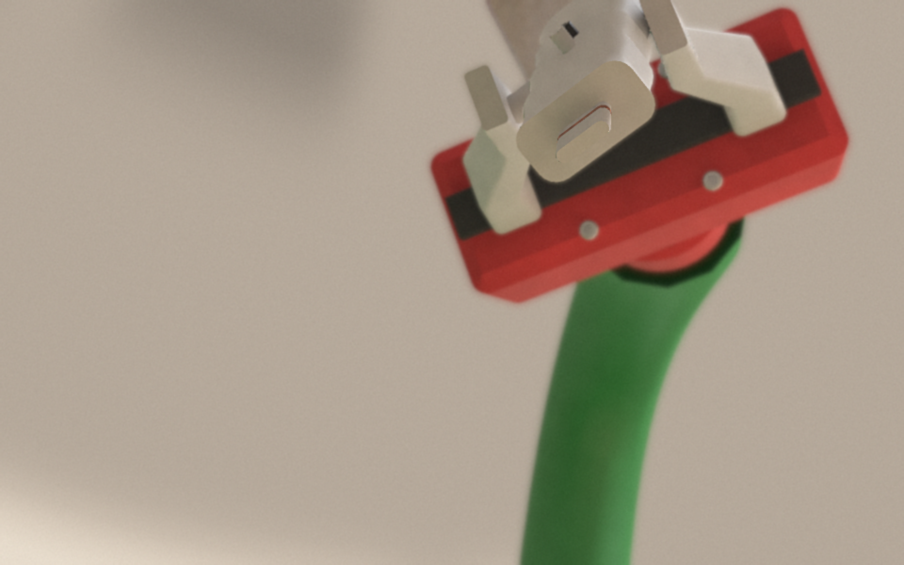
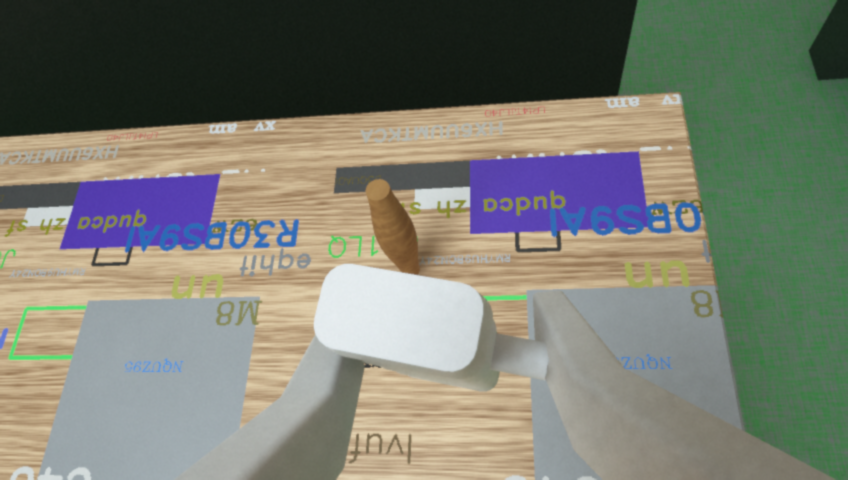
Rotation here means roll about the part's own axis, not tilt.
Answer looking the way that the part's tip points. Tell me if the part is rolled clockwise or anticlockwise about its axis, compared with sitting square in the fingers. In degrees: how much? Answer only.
Clockwise, 16°

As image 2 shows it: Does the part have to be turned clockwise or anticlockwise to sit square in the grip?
Anticlockwise

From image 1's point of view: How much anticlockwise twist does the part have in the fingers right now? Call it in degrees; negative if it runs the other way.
16

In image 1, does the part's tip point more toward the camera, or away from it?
Toward

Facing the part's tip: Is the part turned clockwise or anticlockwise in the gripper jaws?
Anticlockwise
